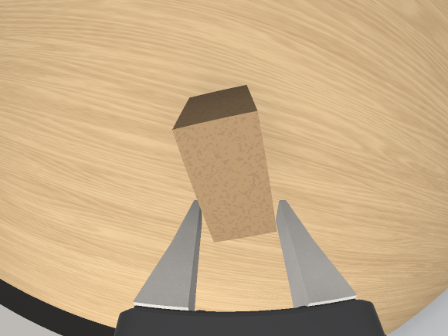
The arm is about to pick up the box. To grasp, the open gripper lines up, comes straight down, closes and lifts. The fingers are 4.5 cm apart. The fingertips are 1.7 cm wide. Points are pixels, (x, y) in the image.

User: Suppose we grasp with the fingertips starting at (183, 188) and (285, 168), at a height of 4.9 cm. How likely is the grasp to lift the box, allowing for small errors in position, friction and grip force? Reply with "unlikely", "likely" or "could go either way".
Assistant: could go either way
